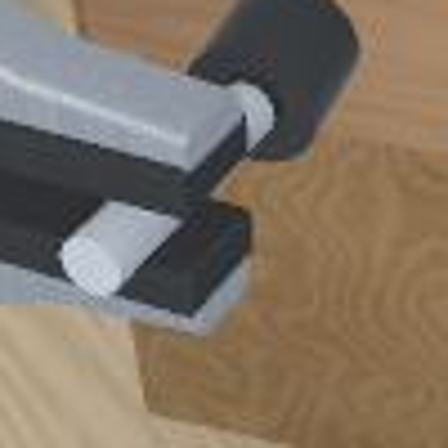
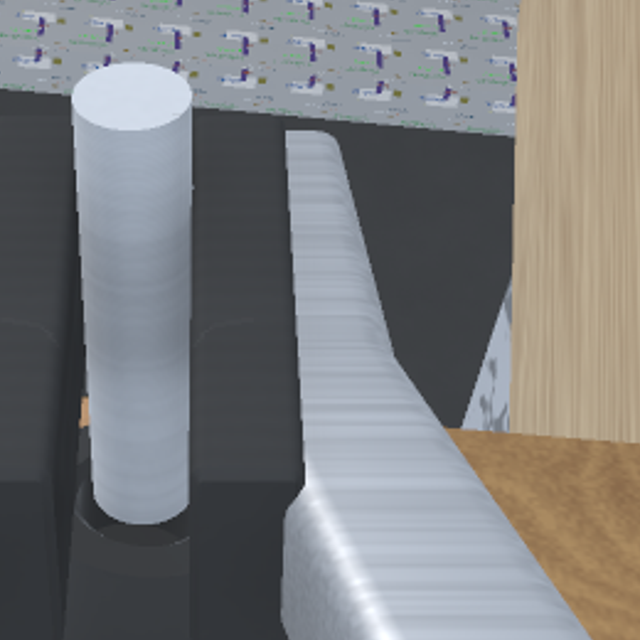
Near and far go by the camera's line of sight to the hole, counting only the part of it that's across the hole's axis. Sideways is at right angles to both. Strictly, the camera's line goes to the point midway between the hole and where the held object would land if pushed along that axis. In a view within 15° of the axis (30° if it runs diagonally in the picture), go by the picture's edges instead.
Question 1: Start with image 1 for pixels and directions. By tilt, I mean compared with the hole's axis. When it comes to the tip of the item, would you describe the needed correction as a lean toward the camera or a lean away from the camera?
Toward
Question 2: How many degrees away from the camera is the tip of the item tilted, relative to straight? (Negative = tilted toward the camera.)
2°
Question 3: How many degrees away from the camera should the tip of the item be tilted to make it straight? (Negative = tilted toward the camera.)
-2°
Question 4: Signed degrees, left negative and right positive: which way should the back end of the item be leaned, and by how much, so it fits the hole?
+8°
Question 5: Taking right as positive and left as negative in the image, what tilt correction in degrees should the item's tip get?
-8°
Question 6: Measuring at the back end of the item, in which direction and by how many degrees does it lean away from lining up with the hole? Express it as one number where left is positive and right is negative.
+8°
